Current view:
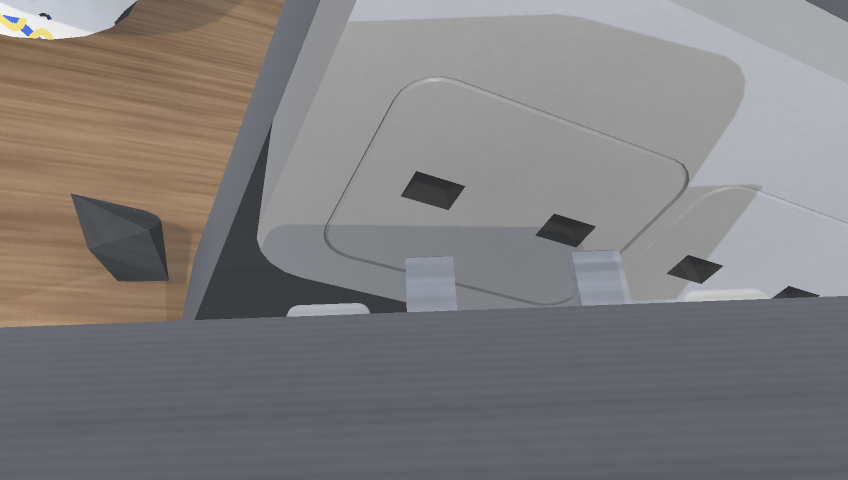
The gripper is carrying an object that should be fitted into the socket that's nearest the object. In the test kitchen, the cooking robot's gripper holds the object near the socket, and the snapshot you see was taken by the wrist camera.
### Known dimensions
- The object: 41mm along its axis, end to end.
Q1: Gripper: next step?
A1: Swing the object's tail end 3° to the near side, pivoting on its leading end. Twist it 26° clockwise, as seen from its tail end. Then guide it straight in.
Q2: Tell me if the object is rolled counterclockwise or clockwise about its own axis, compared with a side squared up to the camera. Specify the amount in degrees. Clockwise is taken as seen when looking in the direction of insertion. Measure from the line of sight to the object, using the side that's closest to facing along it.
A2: 9° clockwise
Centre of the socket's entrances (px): (501, 211)
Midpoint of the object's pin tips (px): (510, 259)
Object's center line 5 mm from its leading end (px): (514, 290)
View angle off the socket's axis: 48°
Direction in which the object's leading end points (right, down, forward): [-0.03, -0.80, 0.60]
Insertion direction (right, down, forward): [-0.05, -0.76, 0.65]
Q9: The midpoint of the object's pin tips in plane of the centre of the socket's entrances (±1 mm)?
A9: No
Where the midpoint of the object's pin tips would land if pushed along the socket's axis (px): (502, 211)
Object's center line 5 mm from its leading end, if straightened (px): (515, 289)
